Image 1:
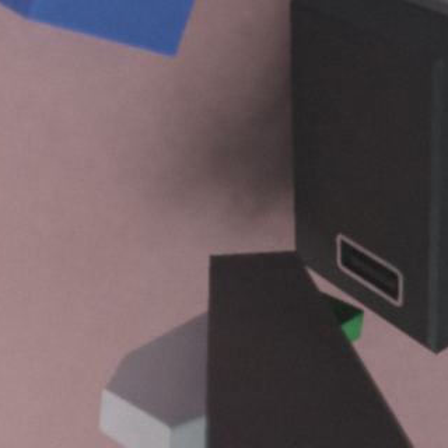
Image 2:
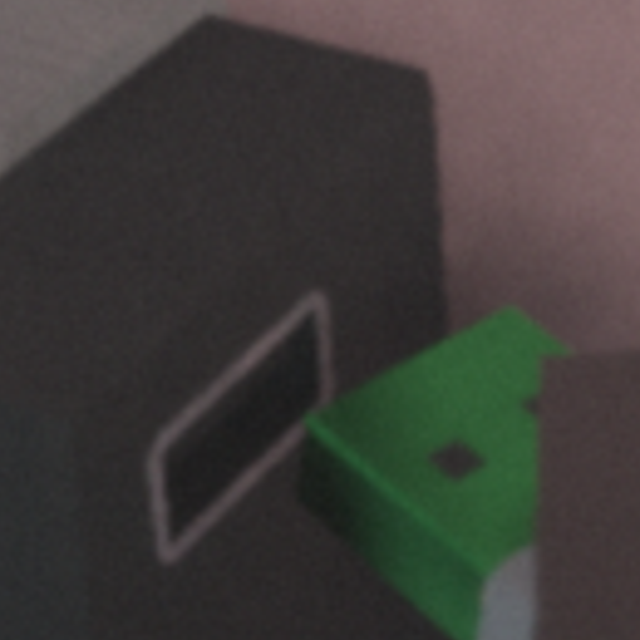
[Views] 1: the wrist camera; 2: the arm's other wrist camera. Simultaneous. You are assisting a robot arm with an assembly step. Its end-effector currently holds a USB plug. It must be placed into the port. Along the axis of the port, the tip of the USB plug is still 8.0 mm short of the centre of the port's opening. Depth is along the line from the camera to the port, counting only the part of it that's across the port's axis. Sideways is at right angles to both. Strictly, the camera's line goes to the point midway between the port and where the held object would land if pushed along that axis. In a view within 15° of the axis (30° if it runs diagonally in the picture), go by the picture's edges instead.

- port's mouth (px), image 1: [368, 269]
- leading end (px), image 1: [327, 307]
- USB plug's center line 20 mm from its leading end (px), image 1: [250, 356]
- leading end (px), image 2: [402, 398]
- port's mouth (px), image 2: [243, 423]
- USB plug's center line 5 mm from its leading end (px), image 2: [485, 467]
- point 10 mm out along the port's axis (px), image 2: [444, 487]
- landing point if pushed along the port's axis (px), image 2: [242, 349]
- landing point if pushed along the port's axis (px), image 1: [367, 287]
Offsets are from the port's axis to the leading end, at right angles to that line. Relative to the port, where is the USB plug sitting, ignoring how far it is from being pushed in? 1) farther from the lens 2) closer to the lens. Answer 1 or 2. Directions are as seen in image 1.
1
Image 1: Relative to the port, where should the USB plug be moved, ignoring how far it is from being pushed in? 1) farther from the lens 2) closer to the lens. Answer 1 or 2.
2
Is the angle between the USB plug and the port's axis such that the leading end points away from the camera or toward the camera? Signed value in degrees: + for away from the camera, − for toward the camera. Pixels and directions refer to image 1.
+19
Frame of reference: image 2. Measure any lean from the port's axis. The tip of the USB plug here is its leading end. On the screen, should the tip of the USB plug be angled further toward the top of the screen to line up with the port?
No
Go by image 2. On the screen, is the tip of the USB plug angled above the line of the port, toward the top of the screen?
Yes
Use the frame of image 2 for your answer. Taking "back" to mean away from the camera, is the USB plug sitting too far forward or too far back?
too far forward
